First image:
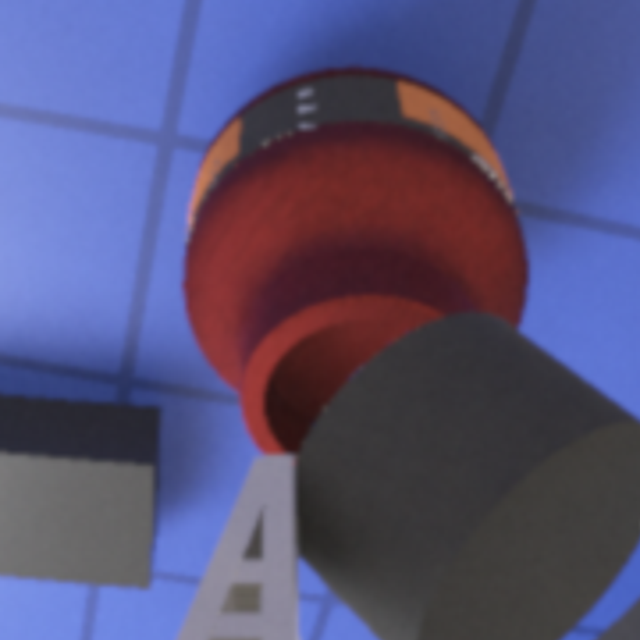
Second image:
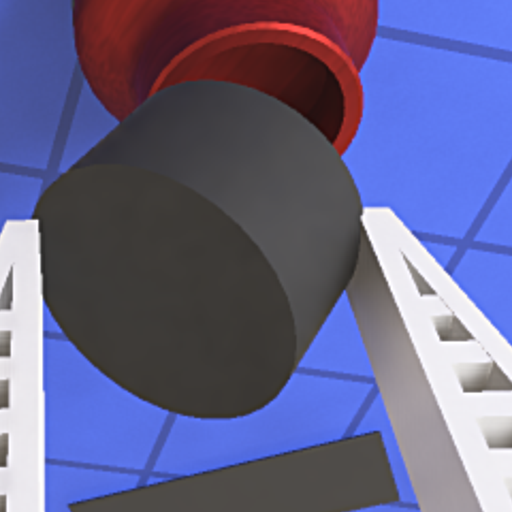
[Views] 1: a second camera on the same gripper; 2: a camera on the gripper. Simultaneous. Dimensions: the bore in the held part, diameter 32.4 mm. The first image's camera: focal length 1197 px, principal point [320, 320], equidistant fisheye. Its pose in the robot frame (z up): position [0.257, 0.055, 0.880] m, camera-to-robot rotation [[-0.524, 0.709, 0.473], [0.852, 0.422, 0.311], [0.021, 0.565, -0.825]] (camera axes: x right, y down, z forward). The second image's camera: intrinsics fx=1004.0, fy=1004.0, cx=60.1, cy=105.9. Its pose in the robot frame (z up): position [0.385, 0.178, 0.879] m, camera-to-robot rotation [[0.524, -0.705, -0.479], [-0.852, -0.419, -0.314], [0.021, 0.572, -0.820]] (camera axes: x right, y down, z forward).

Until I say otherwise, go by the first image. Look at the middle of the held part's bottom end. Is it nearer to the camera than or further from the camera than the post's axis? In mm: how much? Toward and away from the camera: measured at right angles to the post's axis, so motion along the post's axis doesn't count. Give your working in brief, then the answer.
The first image: leading end at [412, 448], post at [366, 404]
The second image: leading end at [234, 200], post at [253, 120]
Let g be the gap along the axis, d the offset away from the first image's camera, and s the offset to the right in the first image
s ≈ 4.9 mm
In the first image it looks 5.4 mm out along the axis: 0.62 g + 0.78 d - 0.02 s = 5.4
In the second image it looks 9.4 mm out along the axis: 0.61 g - 0.77 d - 0.18 s = 9.4
Solving: g = 12.9 mm, d = -3.2 mm
Answer: 3.2 mm nearer

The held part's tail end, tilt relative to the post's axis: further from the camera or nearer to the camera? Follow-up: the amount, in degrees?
7° further

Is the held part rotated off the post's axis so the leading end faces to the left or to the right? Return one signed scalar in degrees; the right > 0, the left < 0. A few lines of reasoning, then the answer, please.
Leading end at [412, 448]
20 mm back along its center line: [534, 554]
If it were straight, that would be at [428, 577]
The difference has a component of 110.2 px to the right
At about 9.81 px/mm, that's 110.2 / 9.81 = 11.2 mm
Its tail end leans asin(11.2 / 20) = 34° that way, so its leading end points to the left
Answer: -34

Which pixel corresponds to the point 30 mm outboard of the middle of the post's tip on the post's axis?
[381, 583]

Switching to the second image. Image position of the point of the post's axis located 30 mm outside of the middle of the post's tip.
[299, 270]

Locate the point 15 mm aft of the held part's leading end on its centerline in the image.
[181, 262]

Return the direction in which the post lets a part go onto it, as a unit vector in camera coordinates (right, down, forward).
[-0.02, -0.57, 0.82]

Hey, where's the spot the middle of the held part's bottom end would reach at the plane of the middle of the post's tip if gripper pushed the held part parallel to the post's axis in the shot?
[219, 141]

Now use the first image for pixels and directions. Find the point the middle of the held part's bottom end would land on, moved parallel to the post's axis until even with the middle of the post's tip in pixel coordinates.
[404, 379]
